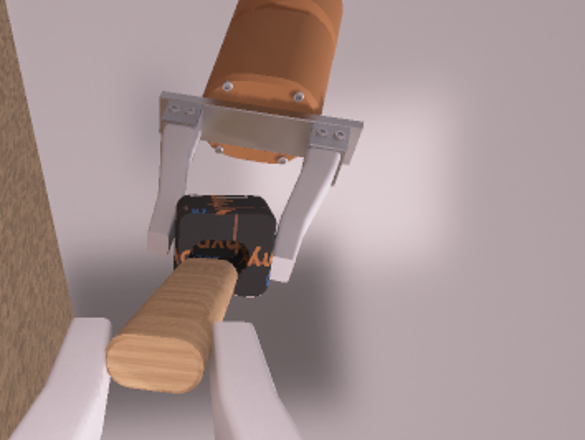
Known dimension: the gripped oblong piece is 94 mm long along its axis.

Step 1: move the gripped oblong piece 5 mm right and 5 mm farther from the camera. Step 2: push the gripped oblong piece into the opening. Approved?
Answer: No. Tilt the gripped oblong piece's back end 8° right and 11° farther from the camera, pivoting on its tip. Then make that move, and slide it straight in.
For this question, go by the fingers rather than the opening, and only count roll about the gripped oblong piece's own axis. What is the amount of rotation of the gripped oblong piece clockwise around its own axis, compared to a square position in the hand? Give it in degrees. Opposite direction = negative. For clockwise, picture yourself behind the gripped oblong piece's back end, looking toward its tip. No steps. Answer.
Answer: +1
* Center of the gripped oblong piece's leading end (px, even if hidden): [206, 275]
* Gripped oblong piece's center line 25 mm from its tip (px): [197, 290]
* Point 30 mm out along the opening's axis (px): [224, 286]
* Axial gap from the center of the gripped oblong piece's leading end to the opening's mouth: 28 mm
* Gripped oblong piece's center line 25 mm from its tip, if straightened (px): [211, 303]
